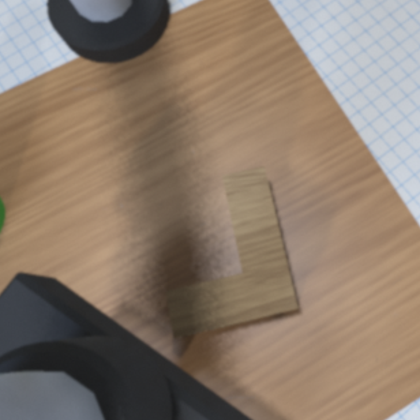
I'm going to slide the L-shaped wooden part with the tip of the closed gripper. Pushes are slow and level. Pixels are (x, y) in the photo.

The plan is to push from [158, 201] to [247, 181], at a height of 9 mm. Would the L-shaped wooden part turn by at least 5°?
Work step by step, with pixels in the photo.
In the photo, it goes mostly right.
The center of mass is at [244, 263].
The push's line passes above the center of mass.
Pushing right, above the center of mass, turns it clockwise.
Answer: Yes.
